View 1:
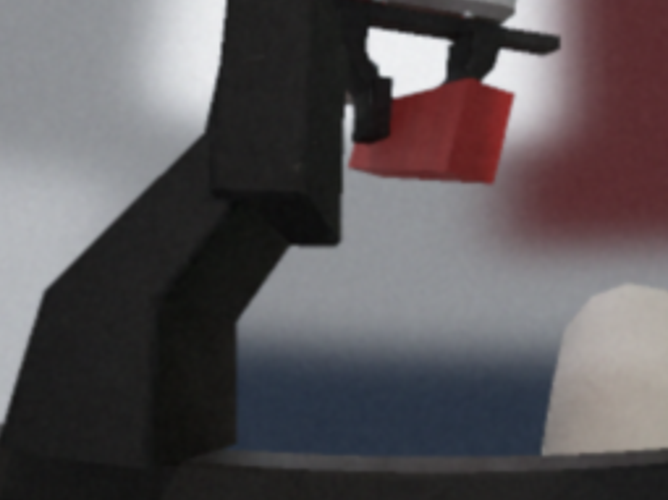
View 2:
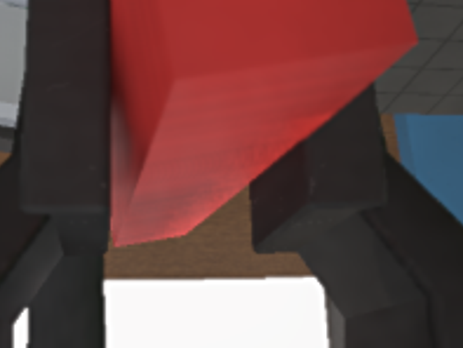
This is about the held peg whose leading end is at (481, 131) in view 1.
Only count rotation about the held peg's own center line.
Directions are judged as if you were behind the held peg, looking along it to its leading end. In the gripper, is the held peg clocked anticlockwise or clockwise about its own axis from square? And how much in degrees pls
Anticlockwise, 9°
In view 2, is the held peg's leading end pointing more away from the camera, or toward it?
Away
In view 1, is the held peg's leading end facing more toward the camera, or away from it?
Toward
